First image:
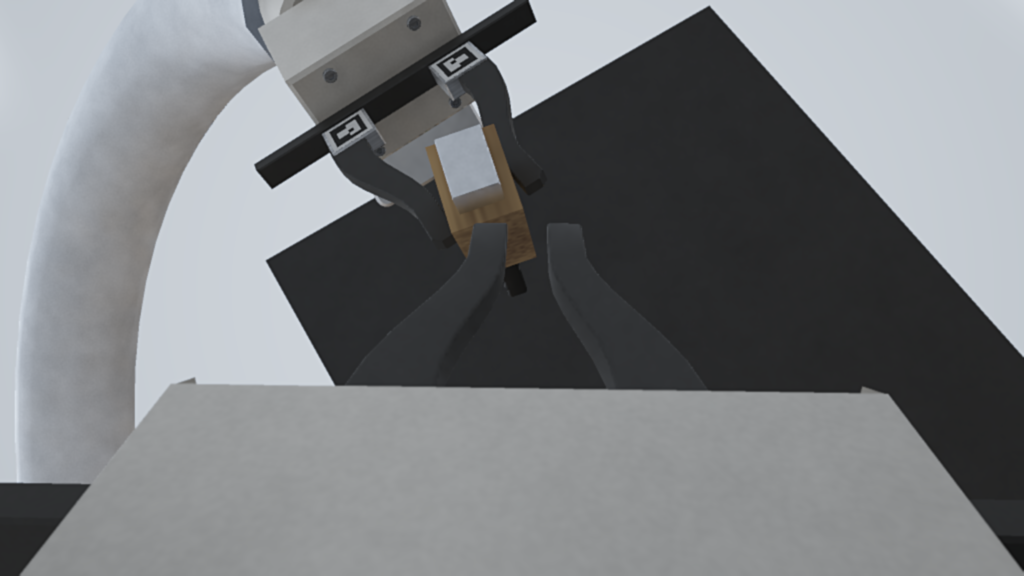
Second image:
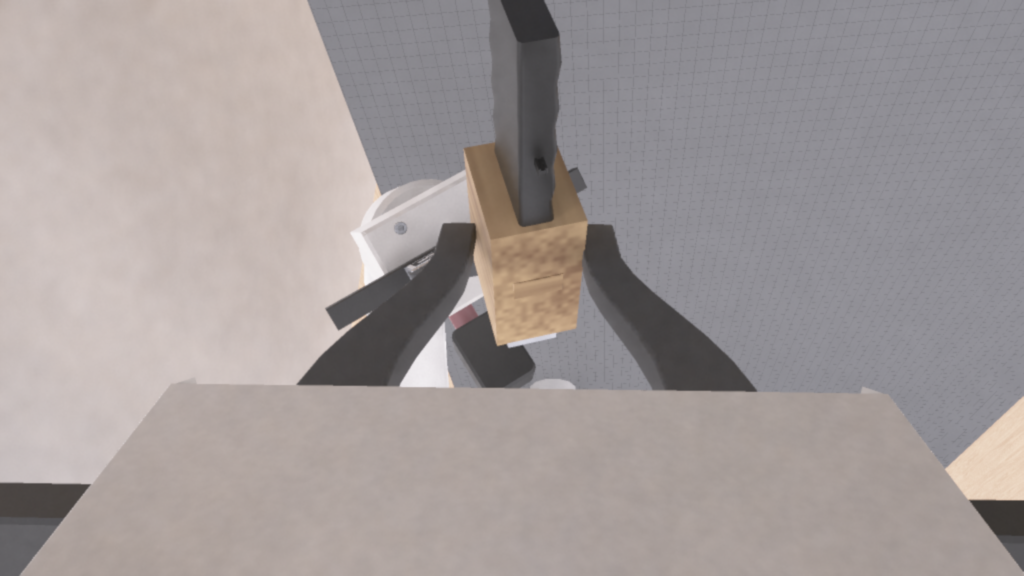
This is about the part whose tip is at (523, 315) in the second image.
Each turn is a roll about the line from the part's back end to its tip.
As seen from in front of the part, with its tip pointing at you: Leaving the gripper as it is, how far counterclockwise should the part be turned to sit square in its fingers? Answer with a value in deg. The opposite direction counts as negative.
15

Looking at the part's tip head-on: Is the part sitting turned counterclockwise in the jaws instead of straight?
No

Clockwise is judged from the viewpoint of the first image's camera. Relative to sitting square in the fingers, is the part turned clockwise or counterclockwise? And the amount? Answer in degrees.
15 degrees clockwise

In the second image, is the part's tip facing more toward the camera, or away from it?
Away
